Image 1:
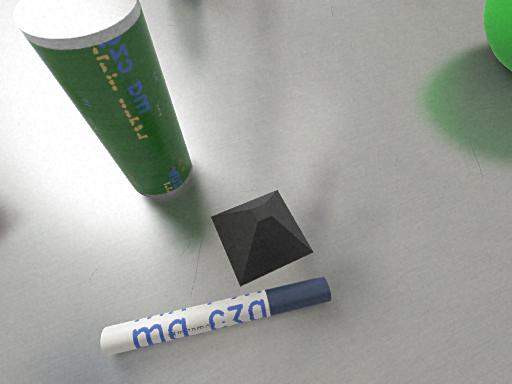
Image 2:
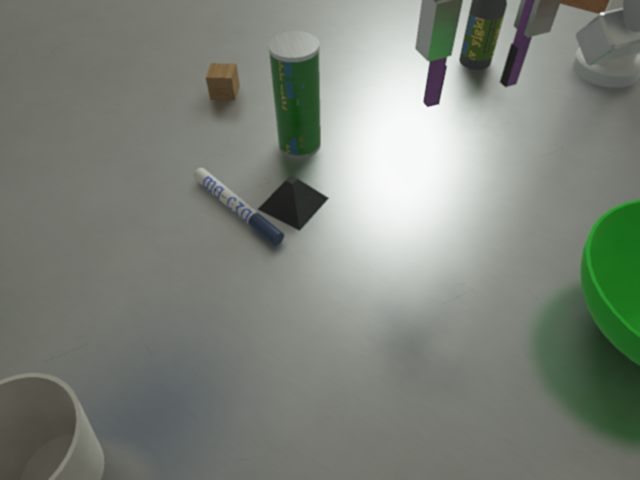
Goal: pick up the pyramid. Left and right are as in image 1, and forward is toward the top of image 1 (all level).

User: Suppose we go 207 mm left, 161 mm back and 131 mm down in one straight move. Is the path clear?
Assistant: No
